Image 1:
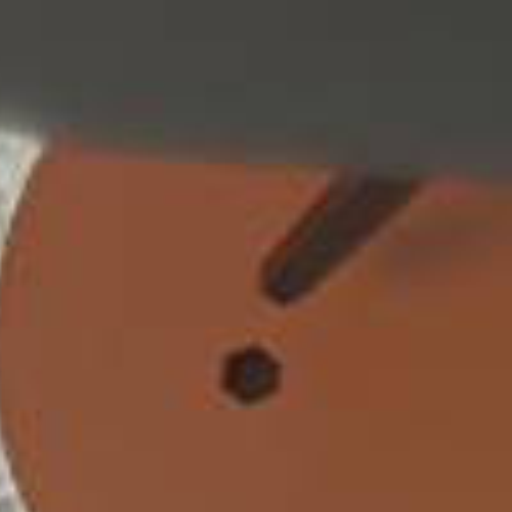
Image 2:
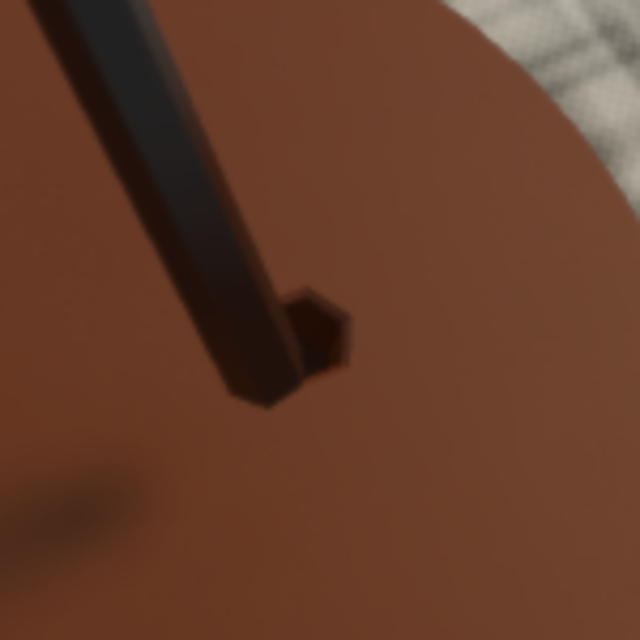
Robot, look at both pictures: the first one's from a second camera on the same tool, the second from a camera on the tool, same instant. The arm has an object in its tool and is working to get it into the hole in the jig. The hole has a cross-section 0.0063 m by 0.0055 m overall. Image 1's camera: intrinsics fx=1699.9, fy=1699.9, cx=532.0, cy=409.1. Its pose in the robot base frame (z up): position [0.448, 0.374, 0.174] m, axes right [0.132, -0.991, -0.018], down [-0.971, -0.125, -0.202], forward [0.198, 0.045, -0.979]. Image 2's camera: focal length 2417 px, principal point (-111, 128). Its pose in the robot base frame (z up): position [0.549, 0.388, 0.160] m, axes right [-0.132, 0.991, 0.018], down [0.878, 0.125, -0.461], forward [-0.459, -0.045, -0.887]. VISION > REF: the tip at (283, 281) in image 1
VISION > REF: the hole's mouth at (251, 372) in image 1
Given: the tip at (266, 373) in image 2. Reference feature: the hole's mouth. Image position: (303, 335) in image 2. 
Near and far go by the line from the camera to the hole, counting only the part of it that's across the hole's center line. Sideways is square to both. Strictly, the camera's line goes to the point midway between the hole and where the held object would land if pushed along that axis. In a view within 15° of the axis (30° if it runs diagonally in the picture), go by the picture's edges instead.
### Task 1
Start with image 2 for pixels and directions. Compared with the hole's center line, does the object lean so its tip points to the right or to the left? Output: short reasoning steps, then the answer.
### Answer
Tip at (266, 373)
30 mm back along its center line: (154, 139)
If it were straight, that would be at (356, 159)
The difference has a component of 194.0 px to the left
At about 19.2 px/mm, that's 194.0 / 19.2 = 10.1 mm
Its top leans asin(10.1 / 30) = 20° that way, so its tip points to the right
=> Right
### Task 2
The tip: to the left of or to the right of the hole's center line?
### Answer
Left
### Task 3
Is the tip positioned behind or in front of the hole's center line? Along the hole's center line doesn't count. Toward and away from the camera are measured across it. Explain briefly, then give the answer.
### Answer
Image 2: tip at (266, 373), hole at (303, 335)
Image 1: tip at (283, 281), hole at (251, 372)
Let g be the gap along the axis, d the offset away from image 2's camera, and s the offset to the right in image 2
s ≈ -1.3 mm
In image 2 it looks -3.1 mm out along the axis: 0.42 g + 0.91 d + 0.01 s = -3.1
In image 1 it looks 4.9 mm out along the axis: 0.29 g - 0.41 d + 0.87 s = 4.9
Solving: g = 9.7 mm, d = -7.9 mm
=> In front
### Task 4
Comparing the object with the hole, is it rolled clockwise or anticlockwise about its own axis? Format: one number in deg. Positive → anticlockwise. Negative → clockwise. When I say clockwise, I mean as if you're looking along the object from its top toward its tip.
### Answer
8
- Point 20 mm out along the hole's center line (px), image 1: (210, 321)
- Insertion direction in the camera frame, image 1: [0.02, 0.20, 0.98]
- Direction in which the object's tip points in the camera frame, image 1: [-0.32, 0.12, 0.94]
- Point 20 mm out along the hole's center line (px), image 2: (360, 208)
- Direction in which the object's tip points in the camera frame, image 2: [0.32, 0.50, 0.81]
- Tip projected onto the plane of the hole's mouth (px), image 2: (243, 427)
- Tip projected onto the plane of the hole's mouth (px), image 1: (299, 307)
